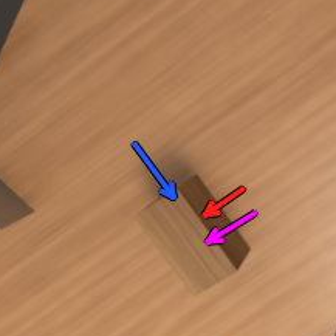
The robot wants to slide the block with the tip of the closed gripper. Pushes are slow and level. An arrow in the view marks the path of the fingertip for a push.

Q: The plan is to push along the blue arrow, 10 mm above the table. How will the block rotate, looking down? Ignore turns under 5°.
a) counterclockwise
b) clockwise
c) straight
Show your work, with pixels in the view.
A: The push goes from (134, 144) to (173, 197).
In the view, it goes mostly down.
The center of mass is at (195, 233). Projected to the push's height, it's at (198, 230).
The push's line passes through the center of mass.
Pushing down, through the center of mass, slides it with almost no turn.
Answer: c
